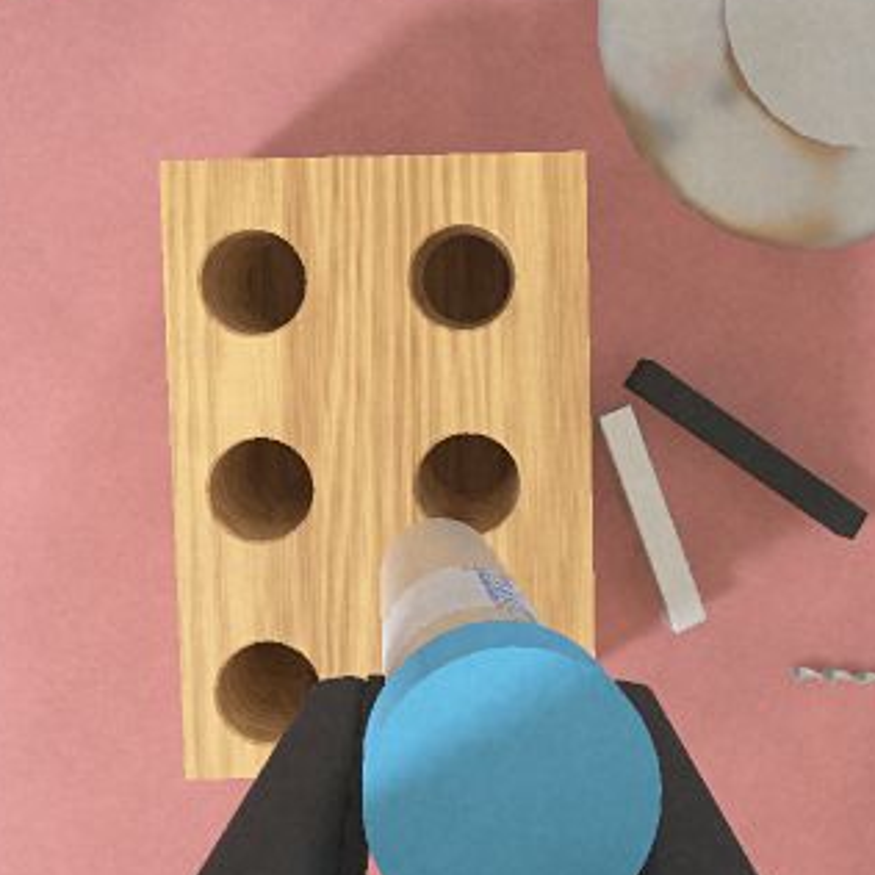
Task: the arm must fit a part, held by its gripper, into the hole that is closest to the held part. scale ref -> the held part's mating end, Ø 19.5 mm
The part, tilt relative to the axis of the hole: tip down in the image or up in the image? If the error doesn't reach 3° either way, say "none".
down
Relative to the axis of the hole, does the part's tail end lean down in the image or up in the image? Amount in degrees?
up, 4.2°
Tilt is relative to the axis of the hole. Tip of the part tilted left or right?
Left
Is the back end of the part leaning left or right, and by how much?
Right, 5.0°
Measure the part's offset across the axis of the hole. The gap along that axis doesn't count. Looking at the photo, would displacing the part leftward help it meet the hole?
No
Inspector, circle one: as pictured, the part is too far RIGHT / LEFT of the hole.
Left
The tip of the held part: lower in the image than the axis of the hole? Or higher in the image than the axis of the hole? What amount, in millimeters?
lower, 8.8 mm
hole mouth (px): (468, 484)
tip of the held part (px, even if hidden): (439, 576)
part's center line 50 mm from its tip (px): (460, 638)
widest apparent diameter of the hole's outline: 104 px
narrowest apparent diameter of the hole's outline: 102 px
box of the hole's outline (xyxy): [416, 433, 520, 536]
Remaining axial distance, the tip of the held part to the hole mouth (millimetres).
Hard to tell from nearly end-on: roughly 22 to 48 mm. A look from the side would help.
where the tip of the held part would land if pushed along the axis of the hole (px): (446, 528)
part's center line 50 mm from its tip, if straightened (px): (425, 667)
